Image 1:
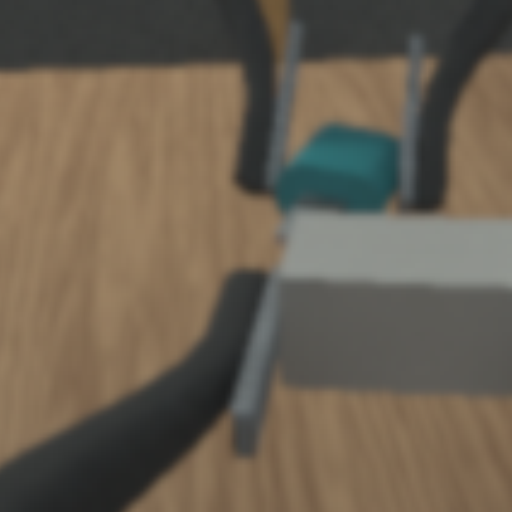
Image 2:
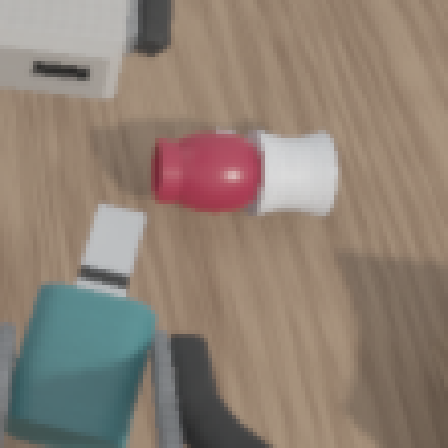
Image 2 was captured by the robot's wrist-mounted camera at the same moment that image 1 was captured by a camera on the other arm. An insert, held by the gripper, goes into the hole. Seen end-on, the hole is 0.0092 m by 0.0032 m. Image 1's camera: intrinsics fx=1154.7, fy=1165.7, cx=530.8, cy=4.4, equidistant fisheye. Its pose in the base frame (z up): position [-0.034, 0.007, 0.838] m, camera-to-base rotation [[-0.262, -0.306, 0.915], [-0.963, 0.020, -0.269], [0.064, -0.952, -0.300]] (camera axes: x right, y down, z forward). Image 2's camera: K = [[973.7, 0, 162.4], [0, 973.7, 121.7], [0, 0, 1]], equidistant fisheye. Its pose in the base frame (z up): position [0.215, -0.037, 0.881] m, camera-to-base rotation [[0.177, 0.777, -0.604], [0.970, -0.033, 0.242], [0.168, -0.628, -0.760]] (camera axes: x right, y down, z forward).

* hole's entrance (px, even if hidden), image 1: (372, 255)
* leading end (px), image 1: (297, 243)
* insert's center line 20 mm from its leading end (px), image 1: (329, 196)
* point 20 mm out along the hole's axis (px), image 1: (379, 198)
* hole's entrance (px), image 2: (60, 71)
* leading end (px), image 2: (122, 211)
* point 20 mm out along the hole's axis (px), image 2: (49, 169)
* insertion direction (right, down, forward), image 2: [0.03, -0.81, 0.58]
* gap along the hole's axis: 21.1 mm
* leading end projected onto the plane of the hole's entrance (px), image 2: (128, 110)
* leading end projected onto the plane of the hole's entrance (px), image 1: (280, 306)
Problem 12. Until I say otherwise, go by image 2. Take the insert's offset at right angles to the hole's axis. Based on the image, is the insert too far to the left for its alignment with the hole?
No
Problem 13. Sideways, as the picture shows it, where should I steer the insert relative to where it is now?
Further left
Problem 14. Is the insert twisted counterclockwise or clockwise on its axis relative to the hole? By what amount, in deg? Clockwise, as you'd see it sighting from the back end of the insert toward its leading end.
4° counterclockwise
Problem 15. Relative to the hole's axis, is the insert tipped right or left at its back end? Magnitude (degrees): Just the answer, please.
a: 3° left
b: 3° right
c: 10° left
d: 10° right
c
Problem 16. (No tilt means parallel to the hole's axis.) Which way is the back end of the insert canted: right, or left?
It's canted left.
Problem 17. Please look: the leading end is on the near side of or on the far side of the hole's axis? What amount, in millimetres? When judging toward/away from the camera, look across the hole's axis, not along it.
9.5 mm to the far side
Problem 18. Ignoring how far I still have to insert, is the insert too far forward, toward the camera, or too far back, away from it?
It's too far back.
